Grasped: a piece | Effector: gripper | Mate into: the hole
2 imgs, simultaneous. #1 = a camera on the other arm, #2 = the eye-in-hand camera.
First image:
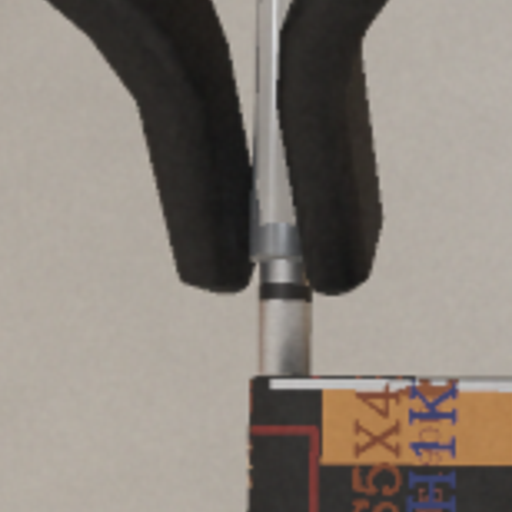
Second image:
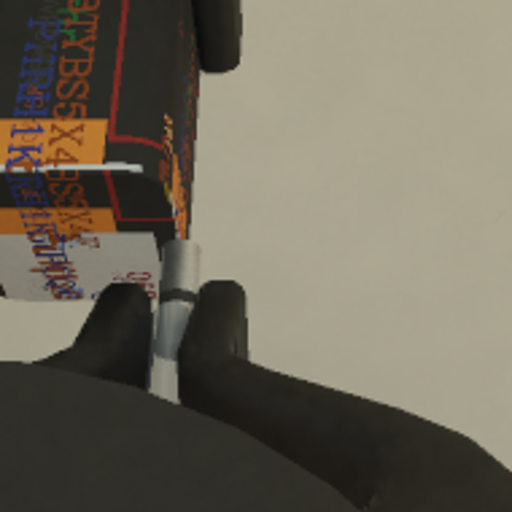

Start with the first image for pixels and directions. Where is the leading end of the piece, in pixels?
[283, 376]

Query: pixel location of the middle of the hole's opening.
[439, 386]

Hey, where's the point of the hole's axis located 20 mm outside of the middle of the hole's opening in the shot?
[443, 142]

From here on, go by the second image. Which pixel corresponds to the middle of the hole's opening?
[62, 238]

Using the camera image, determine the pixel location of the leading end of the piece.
[181, 248]

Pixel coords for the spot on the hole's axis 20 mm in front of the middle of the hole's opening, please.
[39, 413]

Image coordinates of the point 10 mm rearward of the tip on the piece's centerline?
[176, 331]

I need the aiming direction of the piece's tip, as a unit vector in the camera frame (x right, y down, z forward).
[-0.02, -0.80, 0.60]

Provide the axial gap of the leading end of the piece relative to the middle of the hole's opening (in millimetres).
0.7

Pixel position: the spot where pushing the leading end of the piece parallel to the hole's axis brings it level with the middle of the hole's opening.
[182, 242]

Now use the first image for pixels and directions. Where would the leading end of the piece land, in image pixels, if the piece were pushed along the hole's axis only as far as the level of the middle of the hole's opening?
[283, 385]

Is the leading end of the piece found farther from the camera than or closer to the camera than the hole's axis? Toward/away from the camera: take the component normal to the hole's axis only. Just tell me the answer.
Farther

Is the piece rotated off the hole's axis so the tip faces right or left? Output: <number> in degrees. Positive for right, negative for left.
0

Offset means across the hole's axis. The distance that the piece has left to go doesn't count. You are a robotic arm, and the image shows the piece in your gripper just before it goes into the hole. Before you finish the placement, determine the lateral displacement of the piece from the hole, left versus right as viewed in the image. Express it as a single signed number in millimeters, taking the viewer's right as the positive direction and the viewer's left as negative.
-12.6 mm

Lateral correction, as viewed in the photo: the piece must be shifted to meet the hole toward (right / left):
Right

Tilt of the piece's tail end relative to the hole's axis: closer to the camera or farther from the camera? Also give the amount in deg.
0 degrees

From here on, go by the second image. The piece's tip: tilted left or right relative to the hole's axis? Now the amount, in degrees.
0 degrees
